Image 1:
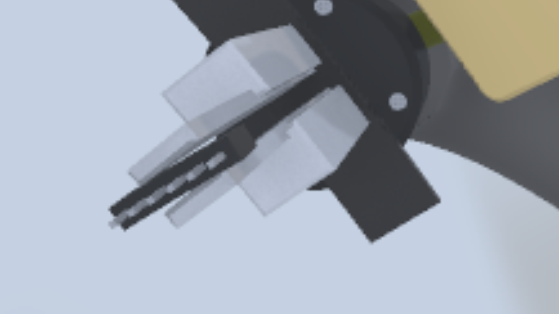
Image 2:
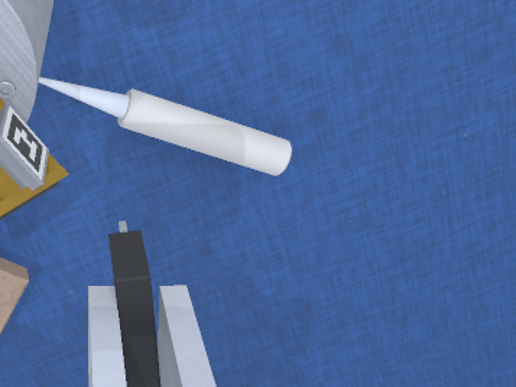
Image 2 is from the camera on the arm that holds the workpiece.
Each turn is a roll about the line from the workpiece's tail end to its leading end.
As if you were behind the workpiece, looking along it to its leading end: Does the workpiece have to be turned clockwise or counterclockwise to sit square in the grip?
Clockwise
